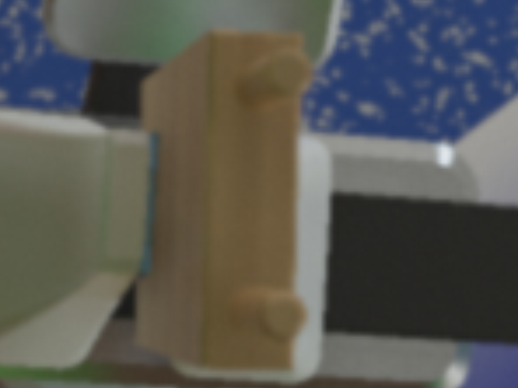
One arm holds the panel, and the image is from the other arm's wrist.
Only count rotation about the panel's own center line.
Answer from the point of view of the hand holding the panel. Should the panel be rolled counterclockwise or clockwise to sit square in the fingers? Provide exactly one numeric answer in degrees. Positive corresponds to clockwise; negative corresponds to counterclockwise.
-3
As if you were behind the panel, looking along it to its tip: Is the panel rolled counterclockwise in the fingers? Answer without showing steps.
no
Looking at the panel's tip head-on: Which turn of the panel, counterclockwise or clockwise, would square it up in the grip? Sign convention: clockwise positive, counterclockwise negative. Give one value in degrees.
3
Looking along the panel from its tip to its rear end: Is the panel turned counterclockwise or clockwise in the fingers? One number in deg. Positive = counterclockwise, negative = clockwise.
3
